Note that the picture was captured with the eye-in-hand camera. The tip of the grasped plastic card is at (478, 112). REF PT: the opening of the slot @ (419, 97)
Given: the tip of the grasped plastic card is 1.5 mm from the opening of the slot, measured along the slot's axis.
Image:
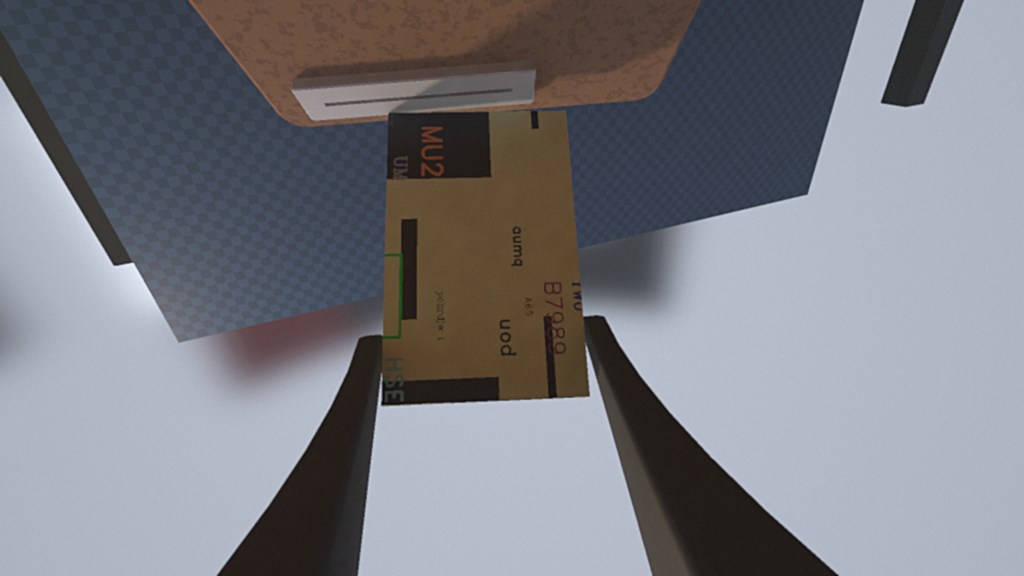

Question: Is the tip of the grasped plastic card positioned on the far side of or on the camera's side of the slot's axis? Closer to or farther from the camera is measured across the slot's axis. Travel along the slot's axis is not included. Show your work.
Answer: Leading end at (478, 112), slot at (419, 97)
Gap along the axis ≈ 1.5 mm
Pushed straight in, it lands at (477, 107)
Its miss has a component of 12.2 px away from the camera
Scale that way ≈ 2.15 px/mm
Offset = 12.2 / 2.15 = 5.7 mm
Answer: Far side

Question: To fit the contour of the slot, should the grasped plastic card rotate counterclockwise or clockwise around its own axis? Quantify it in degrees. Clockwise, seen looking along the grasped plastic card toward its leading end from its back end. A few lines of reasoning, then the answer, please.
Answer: Across its leading end, its midline runs from (393, 113) to (561, 111)
Matched to the slot, that would run from (394, 115) to (561, 109)
So it's rolled about 2° clockwise
Answer: 2 deg counterclockwise
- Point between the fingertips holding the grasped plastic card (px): (484, 331)
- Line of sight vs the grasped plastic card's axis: 55 deg
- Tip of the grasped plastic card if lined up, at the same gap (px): (419, 101)
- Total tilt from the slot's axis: 3 deg
